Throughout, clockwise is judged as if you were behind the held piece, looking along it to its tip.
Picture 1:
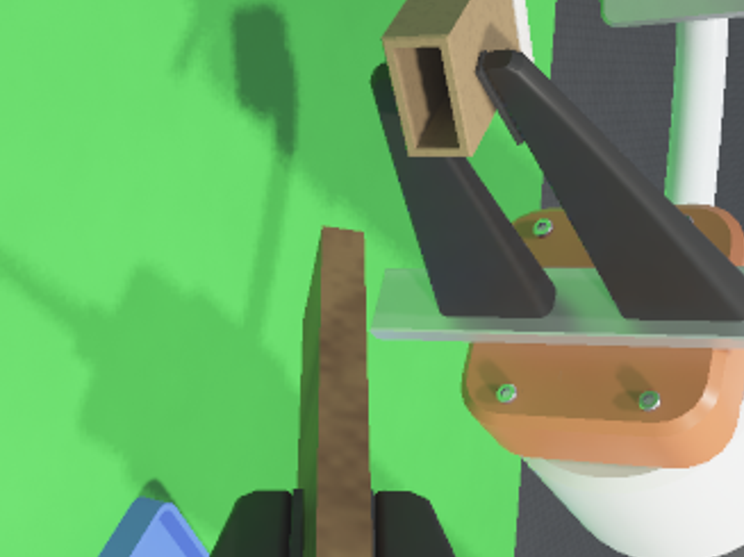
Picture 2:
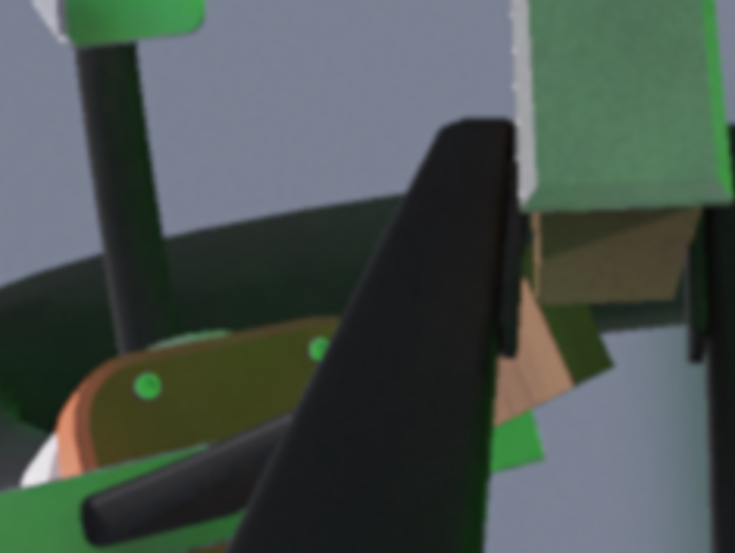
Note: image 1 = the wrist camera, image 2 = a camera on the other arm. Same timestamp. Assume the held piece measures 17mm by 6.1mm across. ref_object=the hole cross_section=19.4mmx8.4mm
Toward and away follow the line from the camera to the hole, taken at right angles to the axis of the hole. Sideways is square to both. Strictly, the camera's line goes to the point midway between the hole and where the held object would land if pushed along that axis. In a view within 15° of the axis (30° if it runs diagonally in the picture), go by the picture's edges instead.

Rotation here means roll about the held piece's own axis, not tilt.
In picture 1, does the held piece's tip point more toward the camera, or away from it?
away
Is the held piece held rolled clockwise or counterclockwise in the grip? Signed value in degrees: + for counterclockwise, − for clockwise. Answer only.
-9.9
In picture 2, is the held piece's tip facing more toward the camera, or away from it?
toward
